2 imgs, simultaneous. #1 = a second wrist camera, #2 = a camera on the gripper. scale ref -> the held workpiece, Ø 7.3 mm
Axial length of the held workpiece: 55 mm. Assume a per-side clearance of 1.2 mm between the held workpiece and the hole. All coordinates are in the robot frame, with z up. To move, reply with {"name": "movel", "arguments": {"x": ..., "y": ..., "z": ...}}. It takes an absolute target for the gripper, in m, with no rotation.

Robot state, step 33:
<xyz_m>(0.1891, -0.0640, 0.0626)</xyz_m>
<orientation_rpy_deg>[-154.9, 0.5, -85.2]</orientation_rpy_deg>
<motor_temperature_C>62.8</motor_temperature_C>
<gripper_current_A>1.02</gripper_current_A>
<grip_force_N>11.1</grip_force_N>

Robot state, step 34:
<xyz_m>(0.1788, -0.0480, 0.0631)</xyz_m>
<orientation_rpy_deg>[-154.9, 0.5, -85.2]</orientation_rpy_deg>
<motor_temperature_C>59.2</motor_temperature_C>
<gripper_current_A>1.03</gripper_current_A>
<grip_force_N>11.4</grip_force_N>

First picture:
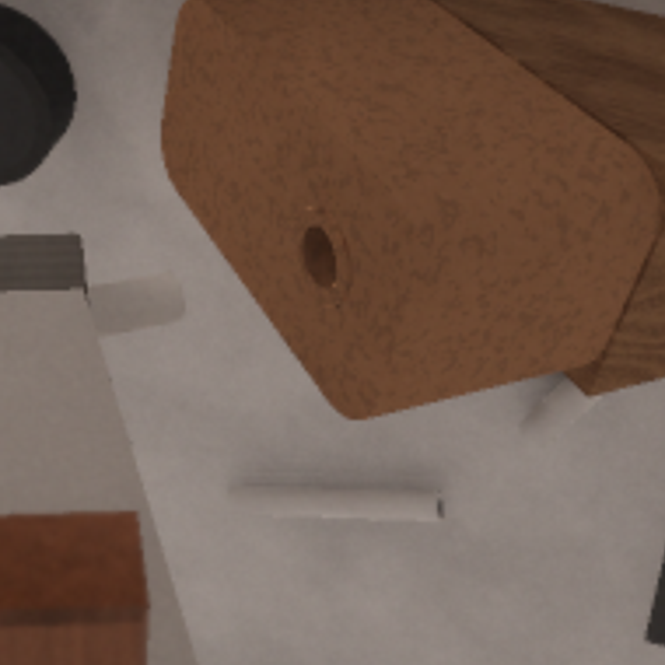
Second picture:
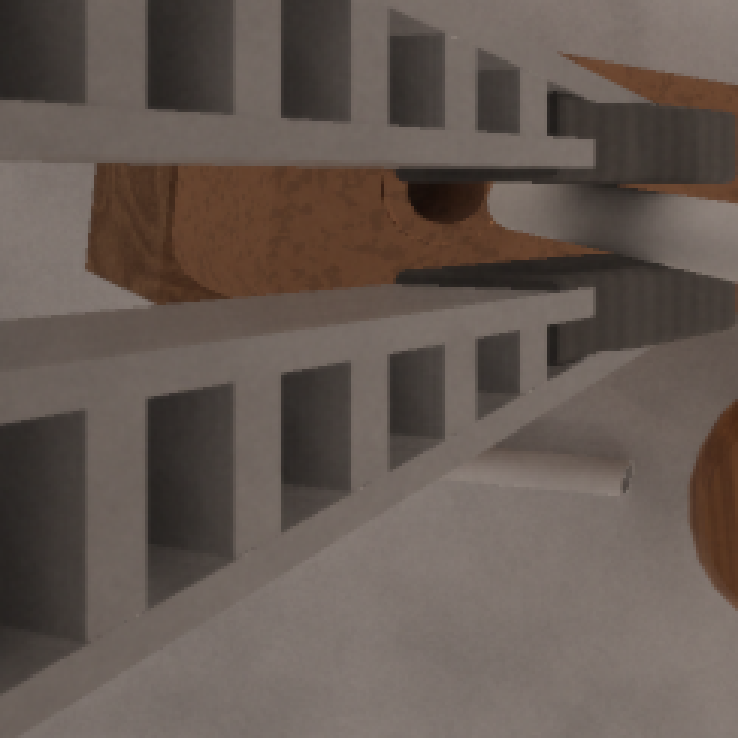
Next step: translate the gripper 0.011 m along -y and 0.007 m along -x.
{"name": "movel", "arguments": {"x": 0.1718, "y": -0.0590, "z": 0.0631}}
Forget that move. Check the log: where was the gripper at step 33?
(0.1891, -0.0640, 0.0626)
